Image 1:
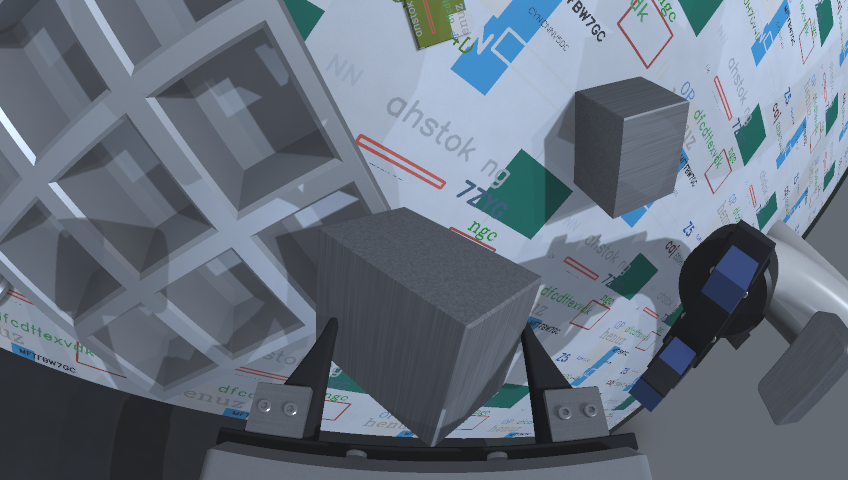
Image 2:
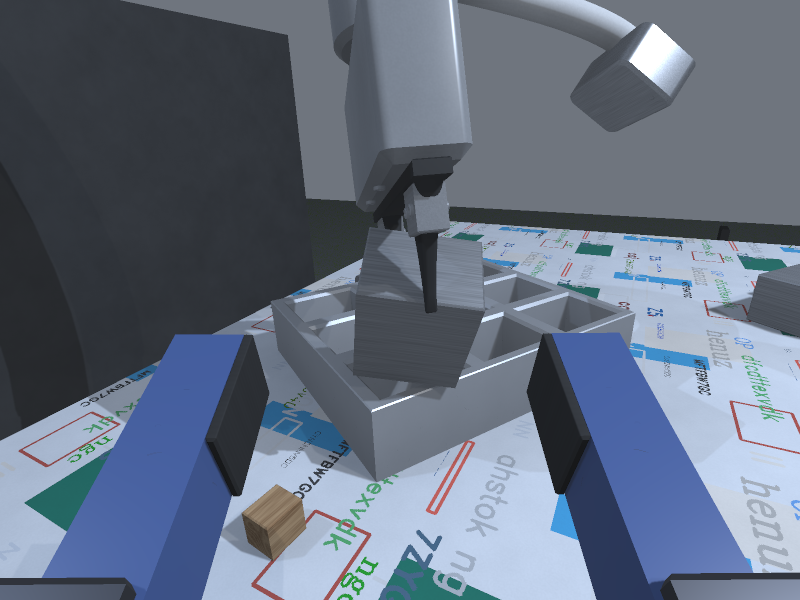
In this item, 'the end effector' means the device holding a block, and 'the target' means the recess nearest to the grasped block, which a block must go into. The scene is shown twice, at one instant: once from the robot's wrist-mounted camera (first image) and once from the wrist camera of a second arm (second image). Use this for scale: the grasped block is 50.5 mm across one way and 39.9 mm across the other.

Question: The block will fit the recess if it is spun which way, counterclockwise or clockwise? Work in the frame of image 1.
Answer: counterclockwise

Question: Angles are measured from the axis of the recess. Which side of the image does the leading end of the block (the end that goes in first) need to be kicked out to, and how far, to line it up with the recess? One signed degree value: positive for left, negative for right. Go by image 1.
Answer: -29°

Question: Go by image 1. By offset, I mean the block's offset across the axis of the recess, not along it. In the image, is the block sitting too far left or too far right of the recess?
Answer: Right

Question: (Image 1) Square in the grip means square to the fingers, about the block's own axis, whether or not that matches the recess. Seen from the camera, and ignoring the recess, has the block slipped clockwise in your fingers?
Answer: Yes

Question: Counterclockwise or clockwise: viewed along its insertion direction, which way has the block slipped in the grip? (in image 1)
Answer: It has slipped clockwise in the grip.

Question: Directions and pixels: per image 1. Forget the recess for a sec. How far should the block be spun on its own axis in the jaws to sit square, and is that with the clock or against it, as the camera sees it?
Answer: 13 degrees against the clock
